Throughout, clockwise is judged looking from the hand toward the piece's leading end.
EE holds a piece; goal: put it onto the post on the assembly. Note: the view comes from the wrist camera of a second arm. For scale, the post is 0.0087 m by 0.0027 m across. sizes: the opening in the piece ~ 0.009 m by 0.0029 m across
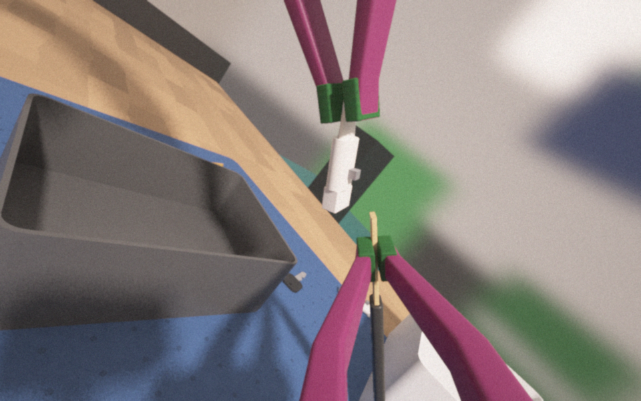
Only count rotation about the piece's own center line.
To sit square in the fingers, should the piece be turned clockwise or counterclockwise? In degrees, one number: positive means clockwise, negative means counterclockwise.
+10.0
